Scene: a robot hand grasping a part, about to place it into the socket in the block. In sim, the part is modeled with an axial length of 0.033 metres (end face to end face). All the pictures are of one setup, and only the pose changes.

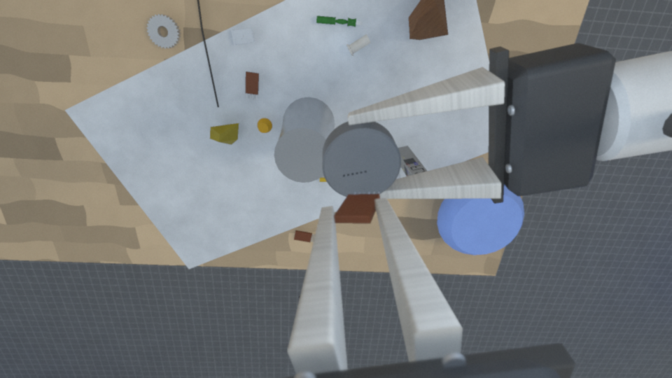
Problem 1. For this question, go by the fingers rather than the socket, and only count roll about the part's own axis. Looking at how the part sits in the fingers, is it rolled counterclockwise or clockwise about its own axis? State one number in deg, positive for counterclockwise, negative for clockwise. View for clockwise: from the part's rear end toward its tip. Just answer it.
-2

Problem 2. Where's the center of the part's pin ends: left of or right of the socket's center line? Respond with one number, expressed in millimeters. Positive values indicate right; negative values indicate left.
4.5

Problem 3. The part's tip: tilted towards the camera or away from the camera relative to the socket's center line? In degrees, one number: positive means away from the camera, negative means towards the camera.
13
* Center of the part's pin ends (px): [366, 192]
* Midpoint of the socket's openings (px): [354, 173]
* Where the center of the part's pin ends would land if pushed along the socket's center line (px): [362, 173]

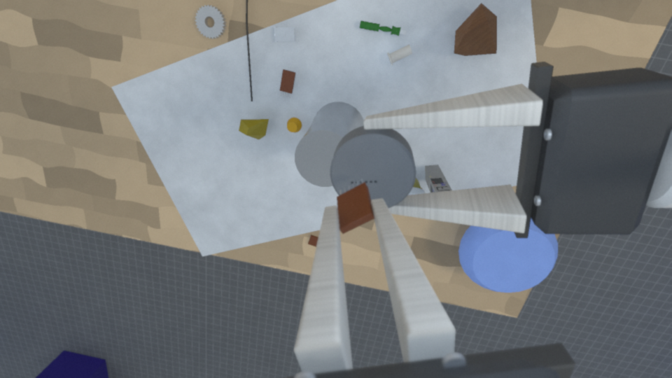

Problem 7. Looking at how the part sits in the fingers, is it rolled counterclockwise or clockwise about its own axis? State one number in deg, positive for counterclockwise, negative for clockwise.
22

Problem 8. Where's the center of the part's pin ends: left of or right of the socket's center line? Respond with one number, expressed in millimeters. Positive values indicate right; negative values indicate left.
-6.4

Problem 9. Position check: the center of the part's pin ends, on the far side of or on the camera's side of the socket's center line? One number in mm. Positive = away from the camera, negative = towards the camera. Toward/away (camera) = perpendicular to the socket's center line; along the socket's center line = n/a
-0.4

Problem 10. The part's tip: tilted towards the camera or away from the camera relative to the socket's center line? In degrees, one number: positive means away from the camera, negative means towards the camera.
-1
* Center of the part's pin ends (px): [351, 184]
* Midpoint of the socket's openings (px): [363, 182]
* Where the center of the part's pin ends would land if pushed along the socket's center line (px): [352, 180]

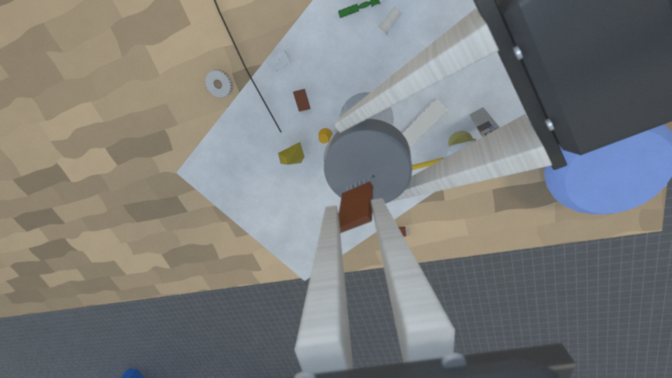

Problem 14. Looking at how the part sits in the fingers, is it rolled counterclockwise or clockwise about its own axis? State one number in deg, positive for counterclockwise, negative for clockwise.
23

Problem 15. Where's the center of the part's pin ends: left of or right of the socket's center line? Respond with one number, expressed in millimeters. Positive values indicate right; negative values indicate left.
-2.4

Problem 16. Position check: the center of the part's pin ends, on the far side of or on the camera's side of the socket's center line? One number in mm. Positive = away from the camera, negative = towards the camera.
-0.7

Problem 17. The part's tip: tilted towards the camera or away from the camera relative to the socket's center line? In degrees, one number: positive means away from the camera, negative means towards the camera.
-2
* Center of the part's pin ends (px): [358, 181]
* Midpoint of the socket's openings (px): [362, 181]
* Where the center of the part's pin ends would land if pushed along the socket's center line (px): [358, 179]

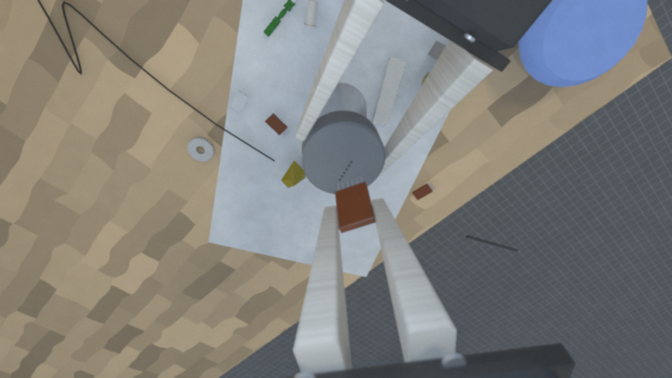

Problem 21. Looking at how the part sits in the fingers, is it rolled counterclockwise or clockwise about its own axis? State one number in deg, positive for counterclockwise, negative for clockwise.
12

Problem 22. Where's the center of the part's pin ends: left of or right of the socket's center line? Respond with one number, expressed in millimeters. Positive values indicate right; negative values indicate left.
1.0

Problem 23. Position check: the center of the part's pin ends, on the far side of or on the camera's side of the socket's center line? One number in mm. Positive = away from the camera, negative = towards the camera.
-1.3

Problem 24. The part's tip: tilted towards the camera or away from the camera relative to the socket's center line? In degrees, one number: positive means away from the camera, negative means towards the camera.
-2
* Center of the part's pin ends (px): [349, 181]
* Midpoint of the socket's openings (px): [345, 171]
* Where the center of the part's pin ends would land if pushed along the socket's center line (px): [347, 168]

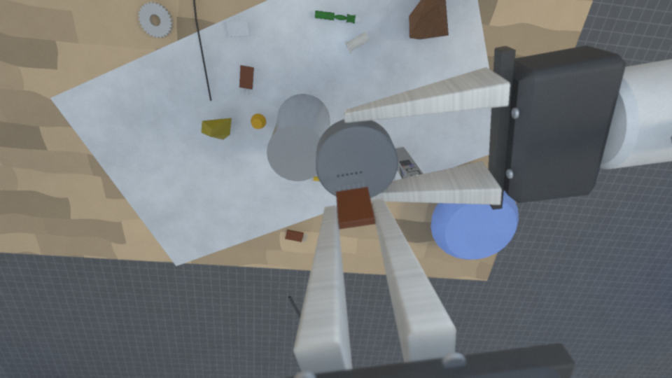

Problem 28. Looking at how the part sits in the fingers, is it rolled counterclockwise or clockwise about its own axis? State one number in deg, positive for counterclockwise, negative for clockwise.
0

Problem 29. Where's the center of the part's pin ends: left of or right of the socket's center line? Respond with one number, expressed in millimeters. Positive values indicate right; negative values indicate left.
0.0

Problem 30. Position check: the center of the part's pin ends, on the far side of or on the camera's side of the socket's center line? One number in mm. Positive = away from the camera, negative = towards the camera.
0.0

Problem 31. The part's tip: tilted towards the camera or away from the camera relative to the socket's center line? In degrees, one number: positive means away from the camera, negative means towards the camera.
0
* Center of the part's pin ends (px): [351, 184]
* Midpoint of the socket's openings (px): [349, 174]
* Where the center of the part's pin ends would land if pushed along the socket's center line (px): [349, 174]

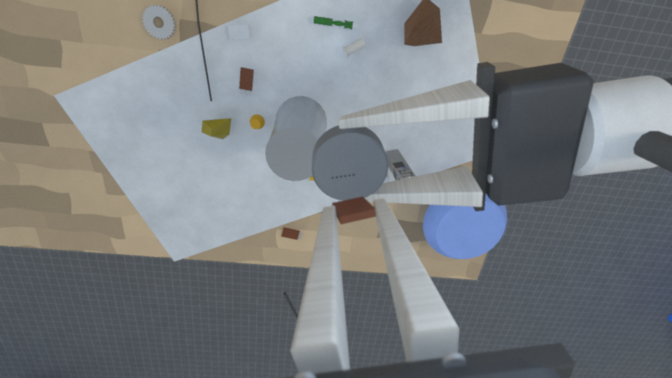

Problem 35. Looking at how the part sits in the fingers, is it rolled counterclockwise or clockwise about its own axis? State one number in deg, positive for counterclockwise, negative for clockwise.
2

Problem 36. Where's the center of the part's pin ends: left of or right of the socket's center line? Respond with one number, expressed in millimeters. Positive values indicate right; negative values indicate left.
0.0

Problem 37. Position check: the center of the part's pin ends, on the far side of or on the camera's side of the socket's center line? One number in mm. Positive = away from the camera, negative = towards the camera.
0.0

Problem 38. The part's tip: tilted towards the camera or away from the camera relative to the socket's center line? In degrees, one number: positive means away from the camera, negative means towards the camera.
20
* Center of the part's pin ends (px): [345, 199]
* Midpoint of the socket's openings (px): [343, 176]
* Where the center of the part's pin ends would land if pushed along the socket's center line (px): [343, 176]

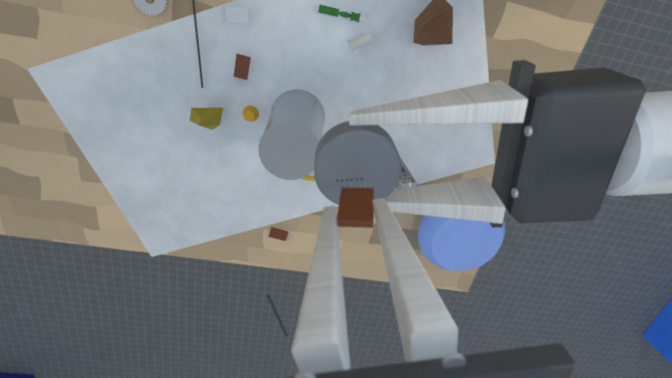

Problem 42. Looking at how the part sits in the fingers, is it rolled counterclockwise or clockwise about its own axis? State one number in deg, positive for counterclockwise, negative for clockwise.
-6

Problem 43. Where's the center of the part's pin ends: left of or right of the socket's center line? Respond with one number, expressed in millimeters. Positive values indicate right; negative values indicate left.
4.3

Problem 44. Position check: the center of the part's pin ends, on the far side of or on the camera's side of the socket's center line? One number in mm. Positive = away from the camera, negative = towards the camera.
2.0

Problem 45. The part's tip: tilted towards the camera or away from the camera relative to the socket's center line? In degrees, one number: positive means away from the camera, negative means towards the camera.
-1
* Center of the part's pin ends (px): [358, 182]
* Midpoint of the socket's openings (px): [349, 179]
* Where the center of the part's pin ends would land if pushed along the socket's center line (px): [358, 181]

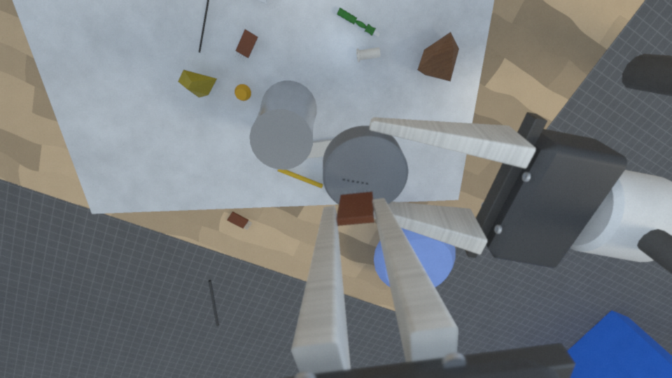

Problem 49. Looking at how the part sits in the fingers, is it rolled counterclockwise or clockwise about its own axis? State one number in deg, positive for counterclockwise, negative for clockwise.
0

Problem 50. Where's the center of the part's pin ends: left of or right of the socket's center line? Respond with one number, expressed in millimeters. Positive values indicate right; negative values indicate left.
0.2

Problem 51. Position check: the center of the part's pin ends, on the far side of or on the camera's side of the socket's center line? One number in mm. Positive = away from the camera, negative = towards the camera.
3.3

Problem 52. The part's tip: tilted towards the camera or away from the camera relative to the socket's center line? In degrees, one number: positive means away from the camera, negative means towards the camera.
10
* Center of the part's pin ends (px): [357, 190]
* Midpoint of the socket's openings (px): [355, 181]
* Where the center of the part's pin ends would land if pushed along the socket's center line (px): [356, 187]
